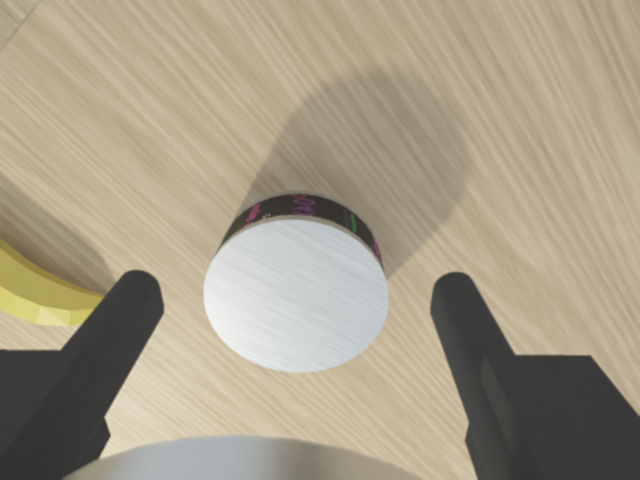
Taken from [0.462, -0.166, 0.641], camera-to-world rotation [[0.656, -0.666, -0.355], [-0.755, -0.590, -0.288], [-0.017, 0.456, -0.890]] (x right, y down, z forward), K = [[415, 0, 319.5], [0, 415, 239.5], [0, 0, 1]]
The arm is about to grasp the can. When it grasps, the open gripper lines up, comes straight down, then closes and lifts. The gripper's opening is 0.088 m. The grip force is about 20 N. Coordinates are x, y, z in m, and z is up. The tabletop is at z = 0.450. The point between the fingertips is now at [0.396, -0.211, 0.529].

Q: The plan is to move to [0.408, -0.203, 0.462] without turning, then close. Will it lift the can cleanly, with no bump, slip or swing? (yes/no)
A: no

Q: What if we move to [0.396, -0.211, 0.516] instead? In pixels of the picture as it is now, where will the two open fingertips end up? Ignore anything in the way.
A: [176, 274] and [422, 276]
